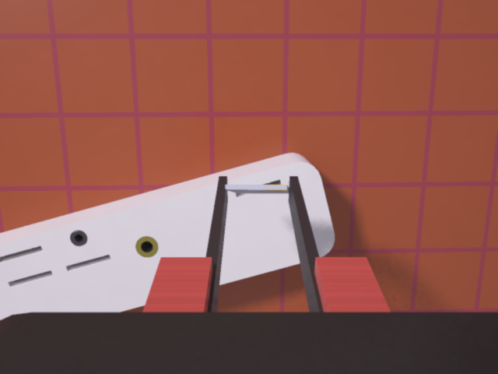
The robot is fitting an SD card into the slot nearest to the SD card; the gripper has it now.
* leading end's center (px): (263, 191)
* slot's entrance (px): (258, 188)
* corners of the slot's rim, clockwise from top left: (235, 192), (280, 179), (281, 184), (236, 197)
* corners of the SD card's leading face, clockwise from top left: (237, 188), (289, 189), (289, 193), (237, 193)
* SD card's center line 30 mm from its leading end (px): (256, 187)
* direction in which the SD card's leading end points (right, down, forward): [0.12, 0.06, 0.99]
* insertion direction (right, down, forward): [-0.03, -0.22, 0.97]

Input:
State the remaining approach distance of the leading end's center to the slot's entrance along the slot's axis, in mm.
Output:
Hard to tell from nearly end-on: probably 16 to 39 mm. A side view would help.
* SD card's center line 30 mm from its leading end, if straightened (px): (268, 209)
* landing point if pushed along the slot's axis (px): (259, 177)

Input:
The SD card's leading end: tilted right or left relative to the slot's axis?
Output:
right

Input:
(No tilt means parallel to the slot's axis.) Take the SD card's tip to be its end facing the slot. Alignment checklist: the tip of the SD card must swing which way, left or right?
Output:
left

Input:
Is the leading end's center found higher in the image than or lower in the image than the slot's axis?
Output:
higher

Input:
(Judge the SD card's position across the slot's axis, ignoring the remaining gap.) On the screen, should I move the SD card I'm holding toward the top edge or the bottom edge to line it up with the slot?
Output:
bottom

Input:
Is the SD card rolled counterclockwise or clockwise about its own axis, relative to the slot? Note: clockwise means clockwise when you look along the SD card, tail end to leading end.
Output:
clockwise

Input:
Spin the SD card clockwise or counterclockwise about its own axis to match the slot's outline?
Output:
counterclockwise

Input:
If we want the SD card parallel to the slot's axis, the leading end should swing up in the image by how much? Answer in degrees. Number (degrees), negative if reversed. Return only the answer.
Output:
+16.1

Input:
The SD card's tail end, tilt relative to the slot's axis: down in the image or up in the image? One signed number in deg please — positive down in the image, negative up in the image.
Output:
-16.1
